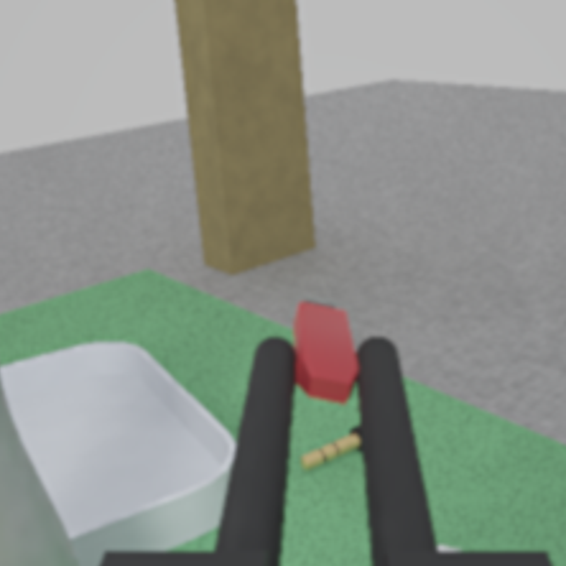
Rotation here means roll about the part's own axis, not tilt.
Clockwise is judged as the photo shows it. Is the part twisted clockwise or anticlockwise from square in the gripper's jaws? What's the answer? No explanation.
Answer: Clockwise

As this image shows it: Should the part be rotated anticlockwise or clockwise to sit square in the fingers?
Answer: Anticlockwise

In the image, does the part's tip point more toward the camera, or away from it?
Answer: Away

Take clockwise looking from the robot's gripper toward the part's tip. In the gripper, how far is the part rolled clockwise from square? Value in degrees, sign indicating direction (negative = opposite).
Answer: +14

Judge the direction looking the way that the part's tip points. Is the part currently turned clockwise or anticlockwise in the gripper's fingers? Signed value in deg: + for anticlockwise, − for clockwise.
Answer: -14
